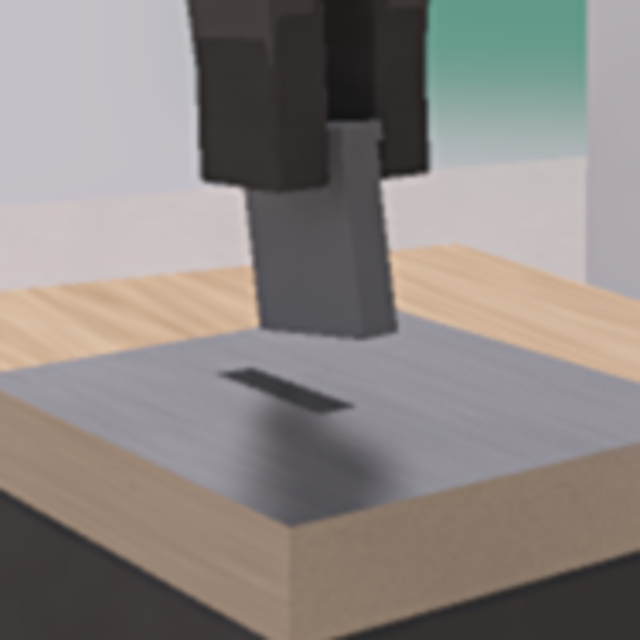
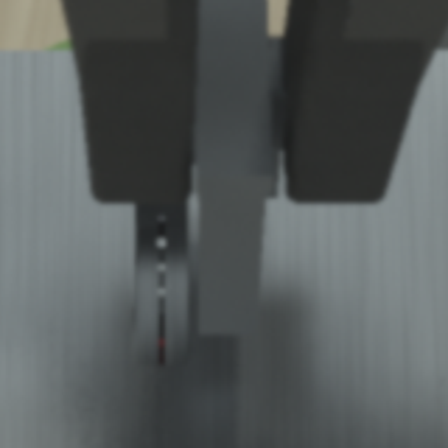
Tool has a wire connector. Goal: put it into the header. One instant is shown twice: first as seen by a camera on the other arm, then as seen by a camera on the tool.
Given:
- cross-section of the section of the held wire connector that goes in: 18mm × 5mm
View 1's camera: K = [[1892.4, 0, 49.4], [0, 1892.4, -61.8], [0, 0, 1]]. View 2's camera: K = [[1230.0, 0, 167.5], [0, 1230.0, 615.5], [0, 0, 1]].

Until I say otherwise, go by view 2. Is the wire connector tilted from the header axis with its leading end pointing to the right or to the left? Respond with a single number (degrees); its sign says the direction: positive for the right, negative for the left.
2.0

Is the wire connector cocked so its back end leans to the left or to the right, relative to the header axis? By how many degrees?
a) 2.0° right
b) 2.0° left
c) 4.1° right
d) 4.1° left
b

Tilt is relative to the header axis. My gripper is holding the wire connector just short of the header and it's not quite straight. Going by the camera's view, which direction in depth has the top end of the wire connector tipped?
Away from the camera

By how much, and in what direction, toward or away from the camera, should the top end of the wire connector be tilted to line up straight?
8.6° toward the camera

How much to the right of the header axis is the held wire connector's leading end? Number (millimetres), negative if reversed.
5.8

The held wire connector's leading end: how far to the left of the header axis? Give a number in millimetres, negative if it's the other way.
-5.8
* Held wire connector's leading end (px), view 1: (327, 331)
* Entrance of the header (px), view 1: (284, 389)
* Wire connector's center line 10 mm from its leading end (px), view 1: (316, 241)
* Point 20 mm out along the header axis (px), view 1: (284, 208)
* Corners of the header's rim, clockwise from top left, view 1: (215, 373), (251, 367), (358, 406), (320, 414)
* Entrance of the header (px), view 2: (161, 272)
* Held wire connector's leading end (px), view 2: (226, 247)
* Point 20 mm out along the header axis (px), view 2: (160, 162)
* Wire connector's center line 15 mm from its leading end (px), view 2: (229, 135)
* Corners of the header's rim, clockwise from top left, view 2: (134, 182), (189, 182), (189, 365), (133, 365)
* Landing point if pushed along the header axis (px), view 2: (223, 274)
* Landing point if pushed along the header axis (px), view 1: (327, 382)
